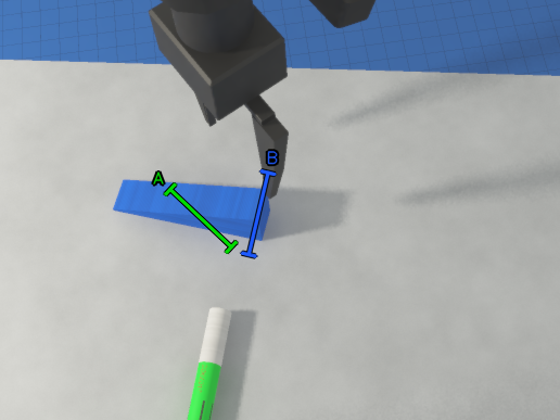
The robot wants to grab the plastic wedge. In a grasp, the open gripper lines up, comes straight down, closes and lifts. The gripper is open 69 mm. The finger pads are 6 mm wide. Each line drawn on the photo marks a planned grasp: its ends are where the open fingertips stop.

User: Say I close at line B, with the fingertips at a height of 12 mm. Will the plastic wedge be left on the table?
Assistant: No
